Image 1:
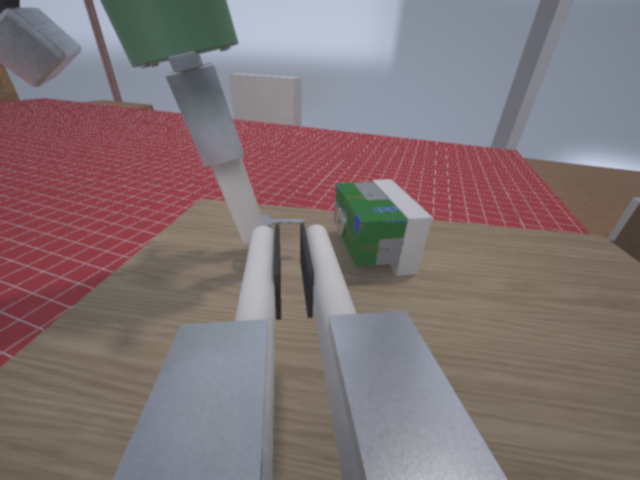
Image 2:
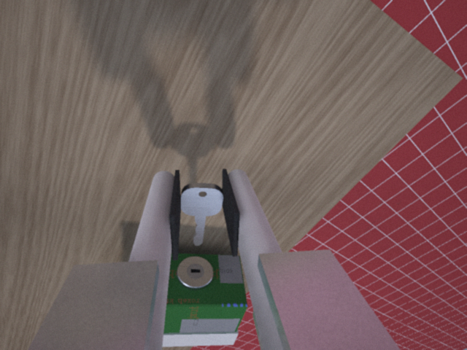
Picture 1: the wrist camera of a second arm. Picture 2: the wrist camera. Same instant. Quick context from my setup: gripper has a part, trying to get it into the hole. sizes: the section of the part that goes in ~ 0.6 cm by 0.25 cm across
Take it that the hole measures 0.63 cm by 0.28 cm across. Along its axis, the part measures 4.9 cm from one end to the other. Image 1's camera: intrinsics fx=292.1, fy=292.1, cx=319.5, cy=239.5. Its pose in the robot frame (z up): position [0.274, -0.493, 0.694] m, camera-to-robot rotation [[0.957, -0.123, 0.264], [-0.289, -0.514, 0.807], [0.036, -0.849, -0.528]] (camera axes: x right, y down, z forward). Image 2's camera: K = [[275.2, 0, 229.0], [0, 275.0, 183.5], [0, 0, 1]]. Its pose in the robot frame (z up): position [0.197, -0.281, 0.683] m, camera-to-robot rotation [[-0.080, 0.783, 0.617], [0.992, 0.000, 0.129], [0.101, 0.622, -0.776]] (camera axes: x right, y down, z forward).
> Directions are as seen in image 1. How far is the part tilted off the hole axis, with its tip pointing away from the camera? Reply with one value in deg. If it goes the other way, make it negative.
5
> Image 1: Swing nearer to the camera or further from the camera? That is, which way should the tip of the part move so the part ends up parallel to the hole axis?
nearer
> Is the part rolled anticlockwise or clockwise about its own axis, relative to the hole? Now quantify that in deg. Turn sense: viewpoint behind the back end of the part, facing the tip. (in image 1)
Unclear from this view: probably between 4° clockwise and 25° anticlockwise. A closer look or another angle would help.
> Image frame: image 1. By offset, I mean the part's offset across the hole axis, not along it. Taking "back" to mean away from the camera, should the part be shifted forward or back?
back
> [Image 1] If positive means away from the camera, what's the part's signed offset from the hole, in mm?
-3.9 mm
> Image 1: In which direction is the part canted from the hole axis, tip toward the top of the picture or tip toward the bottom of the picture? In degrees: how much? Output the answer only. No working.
down, 3°
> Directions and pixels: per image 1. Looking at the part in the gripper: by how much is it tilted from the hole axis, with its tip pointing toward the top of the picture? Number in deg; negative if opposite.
-3
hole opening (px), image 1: [339, 221]
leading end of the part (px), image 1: [304, 222]
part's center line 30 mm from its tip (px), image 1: [269, 222]
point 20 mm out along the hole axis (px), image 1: [317, 222]
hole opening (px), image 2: [195, 271]
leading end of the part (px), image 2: [197, 244]
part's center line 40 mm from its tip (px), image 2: [201, 198]
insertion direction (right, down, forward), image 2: [-0.19, 0.78, 0.60]
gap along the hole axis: 31.8 mm
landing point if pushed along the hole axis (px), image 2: [191, 274]
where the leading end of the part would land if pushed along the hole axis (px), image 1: [340, 220]
